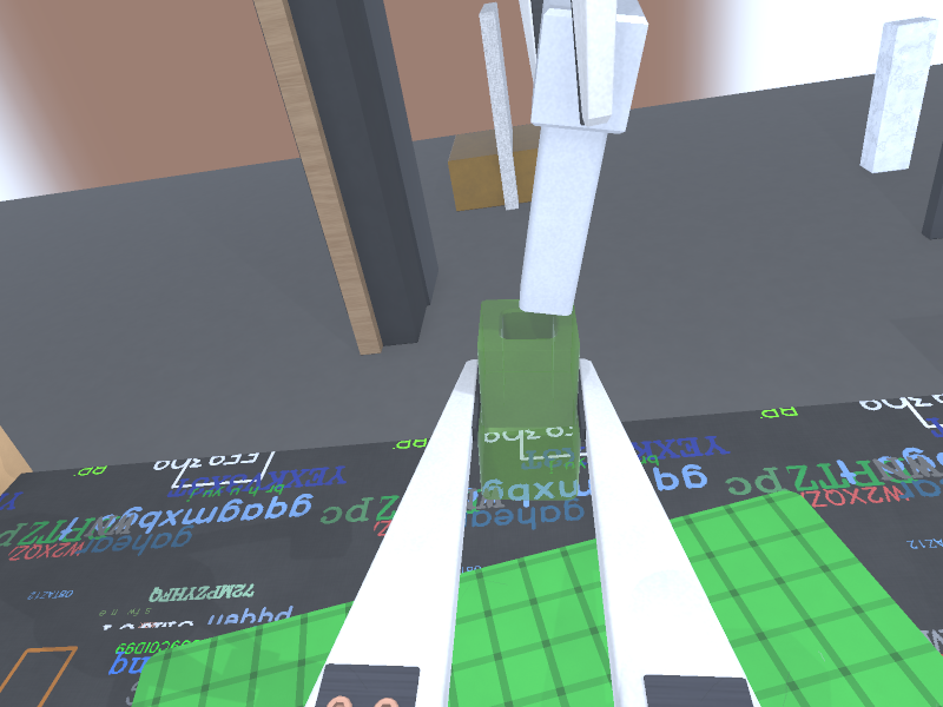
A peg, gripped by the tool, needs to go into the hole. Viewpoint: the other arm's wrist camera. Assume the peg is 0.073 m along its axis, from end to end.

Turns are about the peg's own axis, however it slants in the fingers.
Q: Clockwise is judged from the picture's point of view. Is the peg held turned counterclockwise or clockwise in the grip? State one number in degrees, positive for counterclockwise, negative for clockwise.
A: -17
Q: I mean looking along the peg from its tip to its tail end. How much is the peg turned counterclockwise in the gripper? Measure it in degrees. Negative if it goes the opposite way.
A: 17
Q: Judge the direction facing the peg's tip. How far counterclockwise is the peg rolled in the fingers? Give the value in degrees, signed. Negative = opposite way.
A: 17
